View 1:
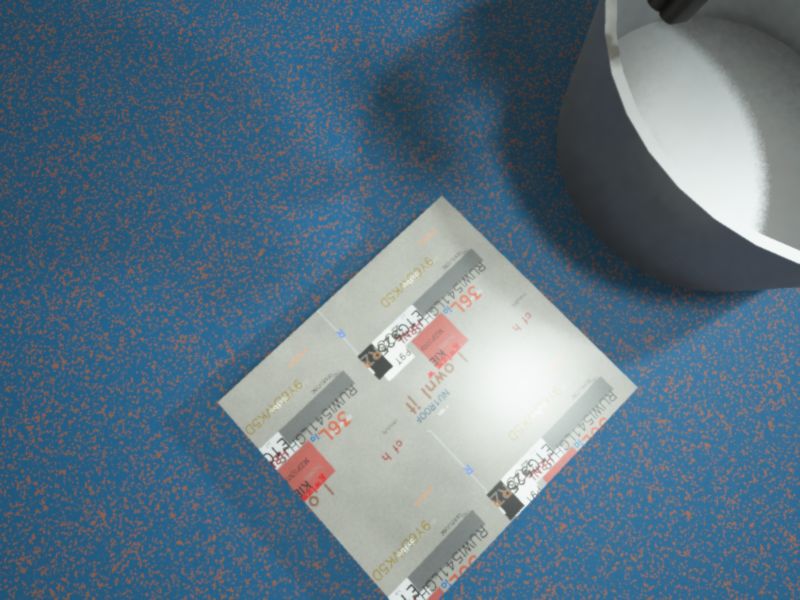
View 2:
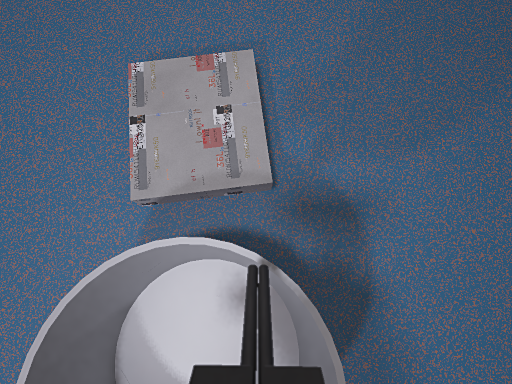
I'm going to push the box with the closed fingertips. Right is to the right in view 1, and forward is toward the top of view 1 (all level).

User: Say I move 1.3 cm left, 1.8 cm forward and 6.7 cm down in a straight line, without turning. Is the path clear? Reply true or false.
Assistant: false
